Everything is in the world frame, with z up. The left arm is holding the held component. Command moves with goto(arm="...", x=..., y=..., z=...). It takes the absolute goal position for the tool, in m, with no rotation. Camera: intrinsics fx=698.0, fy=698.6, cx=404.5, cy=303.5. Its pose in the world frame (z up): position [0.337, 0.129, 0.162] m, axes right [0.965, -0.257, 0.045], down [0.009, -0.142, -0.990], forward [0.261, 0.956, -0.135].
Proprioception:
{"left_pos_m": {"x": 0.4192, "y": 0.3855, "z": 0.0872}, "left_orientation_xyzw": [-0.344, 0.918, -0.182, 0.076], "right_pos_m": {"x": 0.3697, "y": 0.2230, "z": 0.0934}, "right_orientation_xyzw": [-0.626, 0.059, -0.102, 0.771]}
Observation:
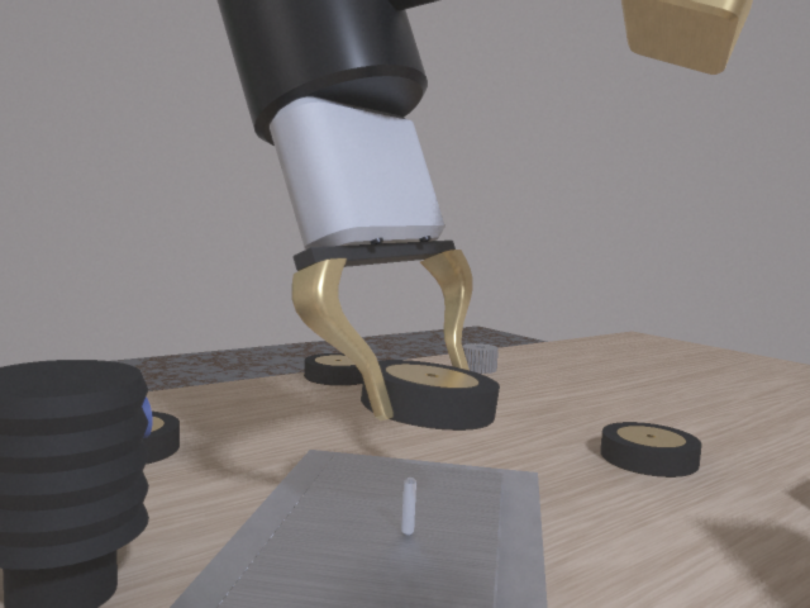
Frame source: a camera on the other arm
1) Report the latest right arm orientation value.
[-0.626, 0.059, -0.102, 0.771]
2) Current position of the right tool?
{"x": 0.3697, "y": 0.2230, "z": 0.0934}
